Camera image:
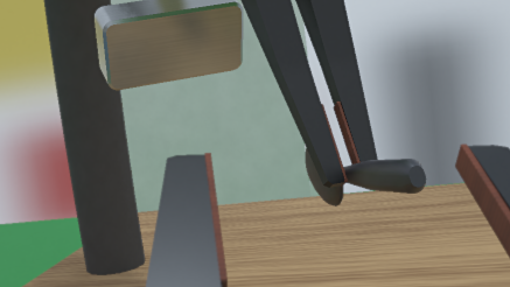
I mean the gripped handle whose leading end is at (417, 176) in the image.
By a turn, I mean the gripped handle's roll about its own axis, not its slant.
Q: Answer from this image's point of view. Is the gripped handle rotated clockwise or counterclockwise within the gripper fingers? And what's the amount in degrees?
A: Counterclockwise, 10°

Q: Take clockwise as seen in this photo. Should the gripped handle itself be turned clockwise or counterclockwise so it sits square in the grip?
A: Clockwise

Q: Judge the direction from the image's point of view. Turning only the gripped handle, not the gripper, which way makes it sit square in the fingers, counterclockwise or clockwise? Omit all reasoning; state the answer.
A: Clockwise
